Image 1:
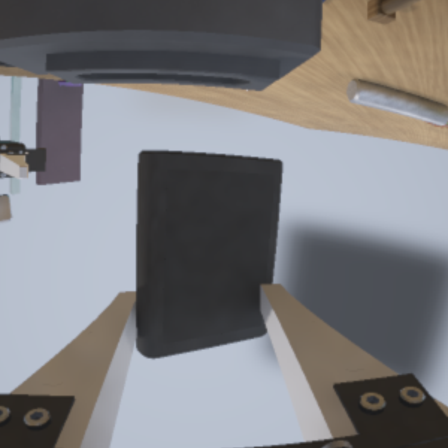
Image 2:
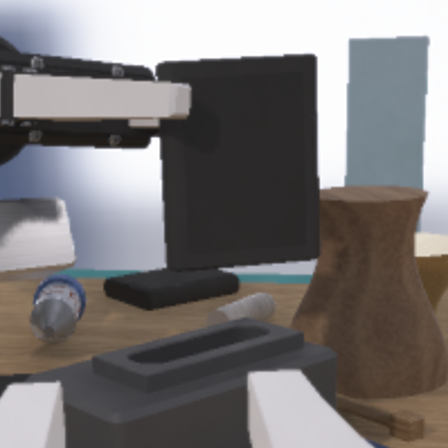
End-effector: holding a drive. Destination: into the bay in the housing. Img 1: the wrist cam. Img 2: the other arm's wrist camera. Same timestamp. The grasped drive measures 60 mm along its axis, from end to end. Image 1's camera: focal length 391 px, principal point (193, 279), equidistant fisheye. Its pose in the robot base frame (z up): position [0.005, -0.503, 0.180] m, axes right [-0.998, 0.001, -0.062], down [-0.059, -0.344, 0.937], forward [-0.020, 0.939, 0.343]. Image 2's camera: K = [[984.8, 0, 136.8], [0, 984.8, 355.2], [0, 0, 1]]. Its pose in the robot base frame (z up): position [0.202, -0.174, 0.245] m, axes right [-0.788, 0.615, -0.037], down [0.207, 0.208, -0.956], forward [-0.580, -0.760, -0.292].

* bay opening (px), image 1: (163, 78)
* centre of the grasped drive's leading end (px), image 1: (216, 154)
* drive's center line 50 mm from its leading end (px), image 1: (207, 313)
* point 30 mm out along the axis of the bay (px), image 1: (157, 178)
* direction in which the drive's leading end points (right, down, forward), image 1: [0.05, -0.96, -0.29]
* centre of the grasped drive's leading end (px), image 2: (243, 264)
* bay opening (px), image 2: (200, 343)
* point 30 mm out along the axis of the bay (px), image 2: (198, 244)
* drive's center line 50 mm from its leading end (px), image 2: (237, 93)
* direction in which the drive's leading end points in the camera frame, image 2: [0.06, 0.97, 0.23]
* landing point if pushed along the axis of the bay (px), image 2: (244, 333)
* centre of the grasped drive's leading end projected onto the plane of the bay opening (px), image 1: (221, 82)
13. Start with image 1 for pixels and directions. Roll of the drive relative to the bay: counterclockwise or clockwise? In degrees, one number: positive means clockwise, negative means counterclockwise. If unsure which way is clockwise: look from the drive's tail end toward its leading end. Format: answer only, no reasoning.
28
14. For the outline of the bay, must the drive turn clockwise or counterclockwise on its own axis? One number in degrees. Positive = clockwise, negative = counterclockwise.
-28
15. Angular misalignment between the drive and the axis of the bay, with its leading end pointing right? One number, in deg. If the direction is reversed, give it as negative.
-1
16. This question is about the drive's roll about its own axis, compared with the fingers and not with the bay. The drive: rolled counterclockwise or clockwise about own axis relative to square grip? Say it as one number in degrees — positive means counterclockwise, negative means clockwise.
-28
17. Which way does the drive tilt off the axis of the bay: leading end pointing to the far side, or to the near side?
far side
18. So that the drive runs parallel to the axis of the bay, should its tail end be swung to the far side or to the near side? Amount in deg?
far side, 4 deg
